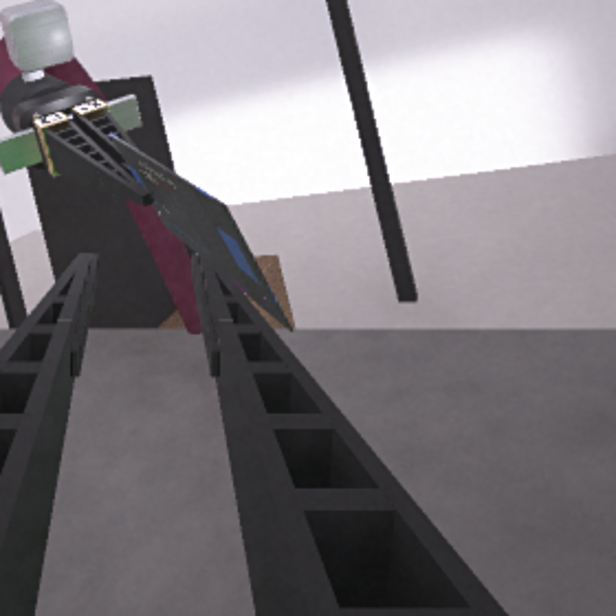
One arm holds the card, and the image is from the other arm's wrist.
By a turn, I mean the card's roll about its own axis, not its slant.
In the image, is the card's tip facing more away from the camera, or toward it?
Toward

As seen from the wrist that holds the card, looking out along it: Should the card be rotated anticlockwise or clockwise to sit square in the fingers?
Anticlockwise

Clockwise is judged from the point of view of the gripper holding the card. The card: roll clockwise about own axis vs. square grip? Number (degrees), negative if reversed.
17

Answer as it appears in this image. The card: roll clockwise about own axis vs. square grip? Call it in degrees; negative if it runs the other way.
-17
